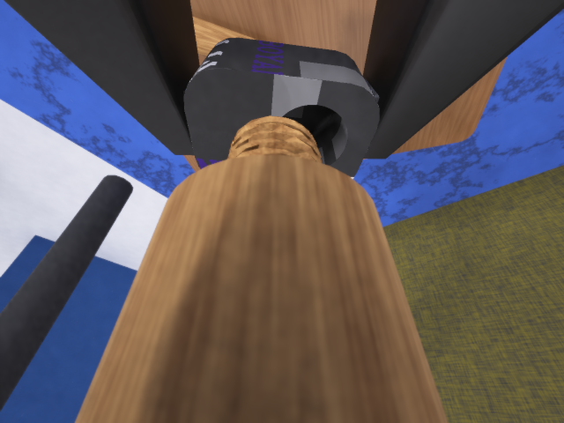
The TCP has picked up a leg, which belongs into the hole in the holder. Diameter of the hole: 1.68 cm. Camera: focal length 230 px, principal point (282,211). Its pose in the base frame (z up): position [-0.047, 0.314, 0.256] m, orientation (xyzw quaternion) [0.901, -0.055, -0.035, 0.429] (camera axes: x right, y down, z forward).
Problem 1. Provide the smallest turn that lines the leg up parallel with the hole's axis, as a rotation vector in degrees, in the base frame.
[2, -1, 0]
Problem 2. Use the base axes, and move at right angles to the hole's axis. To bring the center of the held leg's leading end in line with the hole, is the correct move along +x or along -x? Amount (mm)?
7 mm +x
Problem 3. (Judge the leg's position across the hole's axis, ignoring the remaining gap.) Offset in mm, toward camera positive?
4 mm
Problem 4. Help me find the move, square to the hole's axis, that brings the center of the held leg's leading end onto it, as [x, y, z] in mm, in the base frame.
[6.6, -4.8, 0.1]
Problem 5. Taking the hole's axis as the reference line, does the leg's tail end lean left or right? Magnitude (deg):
1° right
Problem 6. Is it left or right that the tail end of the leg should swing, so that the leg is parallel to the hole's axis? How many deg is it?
1° left
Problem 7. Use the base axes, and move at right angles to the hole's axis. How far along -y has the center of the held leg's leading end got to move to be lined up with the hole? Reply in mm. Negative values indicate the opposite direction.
+5
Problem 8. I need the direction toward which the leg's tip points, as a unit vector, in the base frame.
[-0.03, -0.06, -1.00]
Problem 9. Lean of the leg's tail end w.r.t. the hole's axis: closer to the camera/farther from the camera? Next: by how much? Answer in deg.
2° closer
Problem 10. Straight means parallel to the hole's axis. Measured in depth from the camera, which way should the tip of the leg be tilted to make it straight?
Toward the camera
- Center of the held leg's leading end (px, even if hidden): (274,157)
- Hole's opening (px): (308,142)
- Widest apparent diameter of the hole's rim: 77 px
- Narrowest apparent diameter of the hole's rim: 66 px
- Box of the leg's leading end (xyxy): [233, 117, 315, 187]
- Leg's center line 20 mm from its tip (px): (271,253)
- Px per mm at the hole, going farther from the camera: 3.9
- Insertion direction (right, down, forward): [0.01, -0.76, 0.65]
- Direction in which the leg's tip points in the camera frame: [0.00, -0.74, 0.68]
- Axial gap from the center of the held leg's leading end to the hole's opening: 11 mm
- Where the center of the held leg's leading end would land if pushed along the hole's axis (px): (276,125)
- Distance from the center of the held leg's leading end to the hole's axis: 8 mm
